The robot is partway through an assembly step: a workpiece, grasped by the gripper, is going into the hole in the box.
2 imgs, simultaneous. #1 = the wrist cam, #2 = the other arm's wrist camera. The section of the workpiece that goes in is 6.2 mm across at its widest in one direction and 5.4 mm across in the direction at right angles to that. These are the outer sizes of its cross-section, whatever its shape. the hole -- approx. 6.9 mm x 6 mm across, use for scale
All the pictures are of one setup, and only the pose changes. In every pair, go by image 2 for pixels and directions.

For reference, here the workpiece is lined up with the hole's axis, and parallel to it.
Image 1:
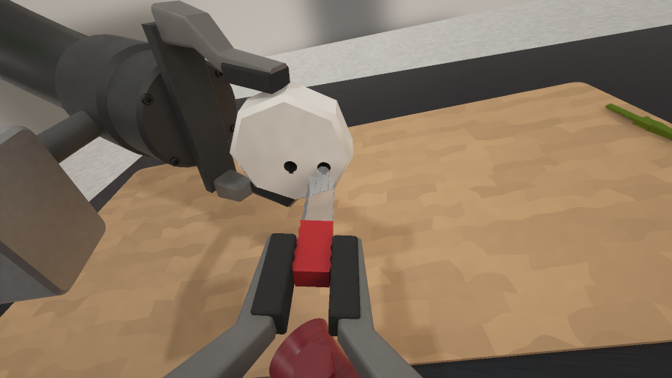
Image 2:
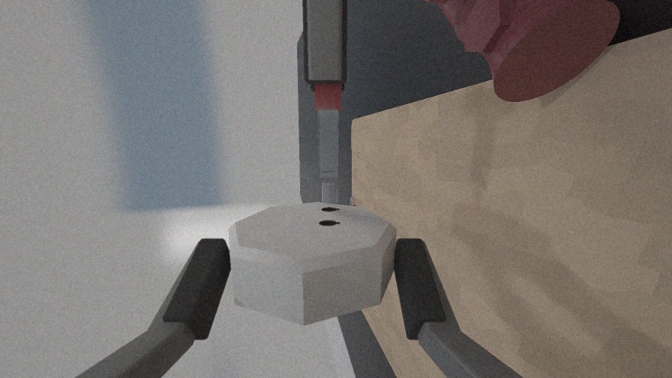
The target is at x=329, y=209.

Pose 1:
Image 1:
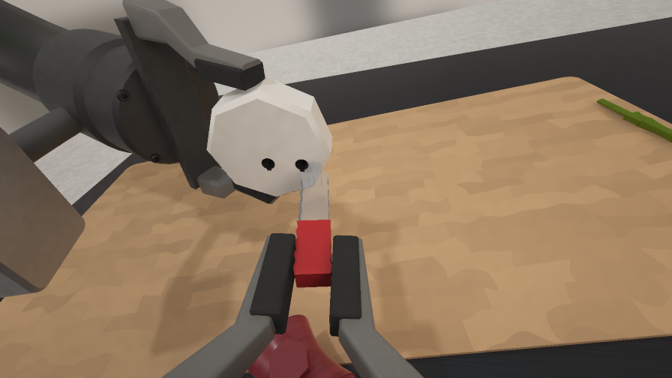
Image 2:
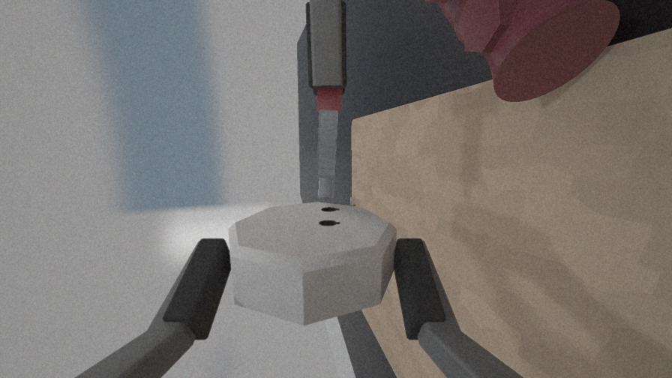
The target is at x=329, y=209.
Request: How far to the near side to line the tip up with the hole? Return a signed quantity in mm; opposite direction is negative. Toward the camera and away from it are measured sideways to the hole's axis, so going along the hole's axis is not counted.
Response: 6.4
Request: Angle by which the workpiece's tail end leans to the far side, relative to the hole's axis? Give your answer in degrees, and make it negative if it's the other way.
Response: 4

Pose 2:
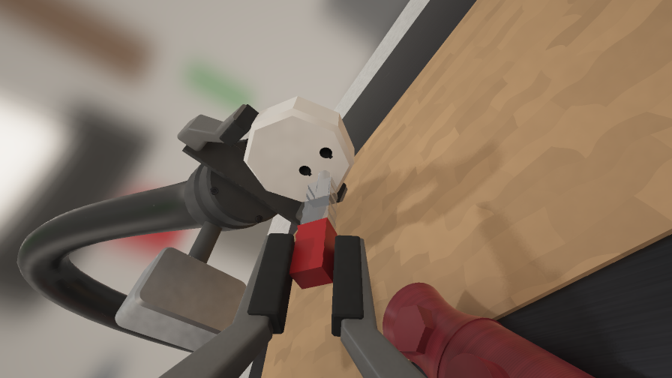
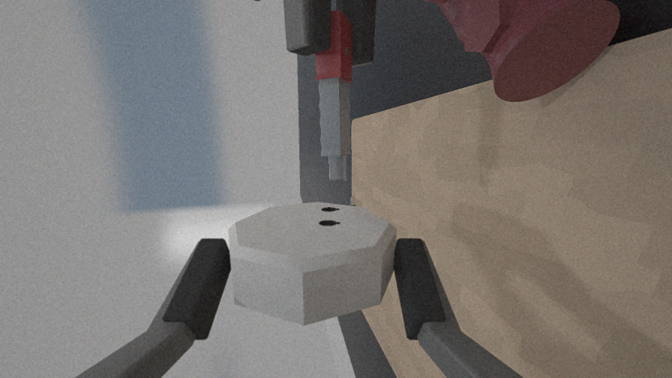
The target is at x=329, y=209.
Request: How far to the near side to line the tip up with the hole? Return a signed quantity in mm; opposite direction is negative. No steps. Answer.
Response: -2.7
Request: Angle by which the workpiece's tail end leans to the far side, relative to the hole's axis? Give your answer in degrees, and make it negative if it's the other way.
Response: 2
